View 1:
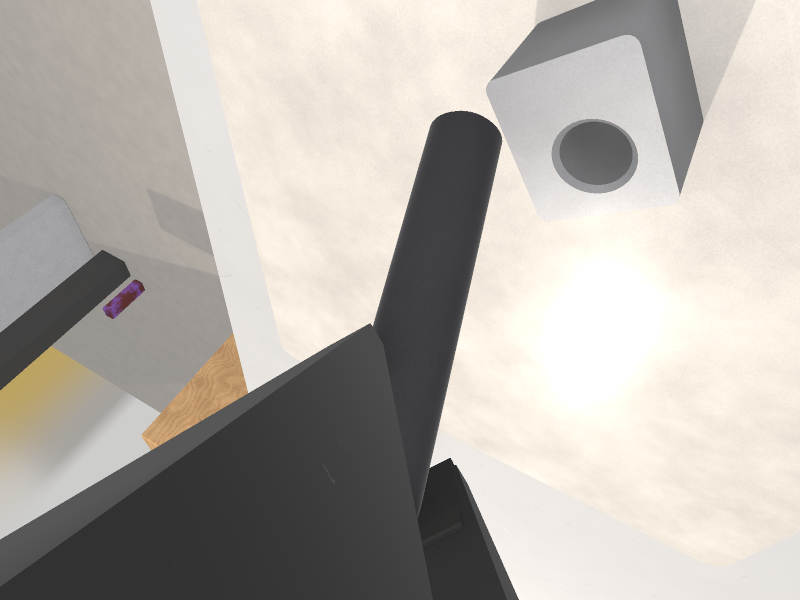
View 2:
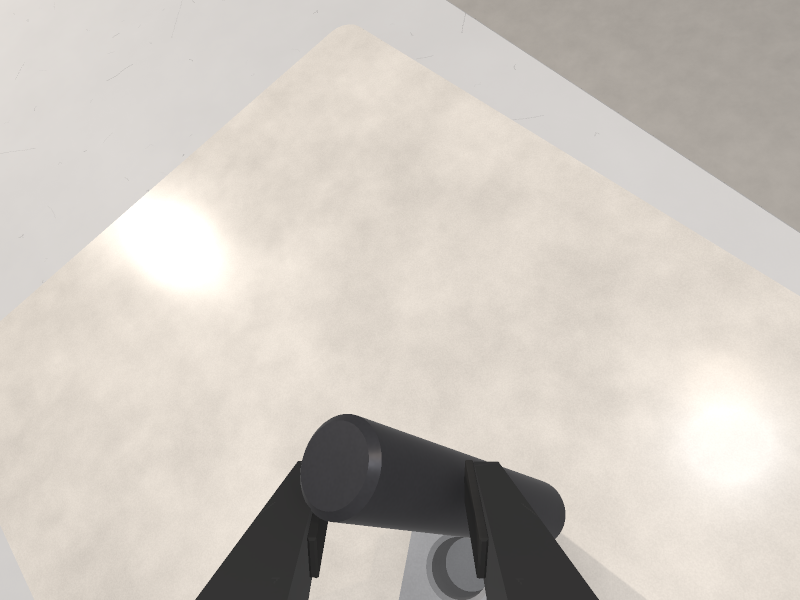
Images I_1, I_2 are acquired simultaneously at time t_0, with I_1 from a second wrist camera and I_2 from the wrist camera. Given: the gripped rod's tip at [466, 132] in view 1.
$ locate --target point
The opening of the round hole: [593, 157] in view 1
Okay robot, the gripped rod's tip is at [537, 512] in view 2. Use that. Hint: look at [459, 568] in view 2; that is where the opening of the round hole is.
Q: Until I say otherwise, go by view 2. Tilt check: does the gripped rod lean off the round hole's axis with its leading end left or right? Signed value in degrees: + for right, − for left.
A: 21

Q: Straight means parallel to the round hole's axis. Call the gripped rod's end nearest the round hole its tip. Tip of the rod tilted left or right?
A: Right

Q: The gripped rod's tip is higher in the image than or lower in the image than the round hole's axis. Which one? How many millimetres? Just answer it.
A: Higher, 19.7 mm

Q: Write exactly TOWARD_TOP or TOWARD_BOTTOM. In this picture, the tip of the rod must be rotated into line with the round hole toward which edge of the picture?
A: TOWARD_TOP

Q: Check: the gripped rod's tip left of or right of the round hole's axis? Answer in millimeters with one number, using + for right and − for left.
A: 32.1

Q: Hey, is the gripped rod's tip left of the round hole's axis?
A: No

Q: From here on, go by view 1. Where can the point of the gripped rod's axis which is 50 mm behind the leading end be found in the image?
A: [429, 276]

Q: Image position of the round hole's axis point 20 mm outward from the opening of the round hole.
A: [574, 193]

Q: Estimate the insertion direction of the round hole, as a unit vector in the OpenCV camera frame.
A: [0.47, -0.68, 0.56]

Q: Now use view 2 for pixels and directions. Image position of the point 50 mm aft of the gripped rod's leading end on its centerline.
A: [475, 497]

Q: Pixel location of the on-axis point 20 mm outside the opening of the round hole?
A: [452, 570]

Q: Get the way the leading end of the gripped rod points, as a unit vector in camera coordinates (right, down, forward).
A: [0.56, 0.37, 0.74]

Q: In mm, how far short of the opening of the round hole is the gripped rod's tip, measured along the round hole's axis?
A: 19.3 mm

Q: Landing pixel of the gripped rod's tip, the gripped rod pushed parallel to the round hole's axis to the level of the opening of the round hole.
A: [537, 514]

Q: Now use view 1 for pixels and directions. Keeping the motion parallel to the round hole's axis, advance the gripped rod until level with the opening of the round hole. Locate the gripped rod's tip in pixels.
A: [490, 102]

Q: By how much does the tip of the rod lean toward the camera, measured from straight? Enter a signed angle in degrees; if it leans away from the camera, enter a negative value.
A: 13°

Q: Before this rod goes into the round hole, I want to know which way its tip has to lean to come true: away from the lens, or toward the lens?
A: Away from the lens

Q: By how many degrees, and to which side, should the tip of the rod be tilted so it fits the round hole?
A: 17° to the right
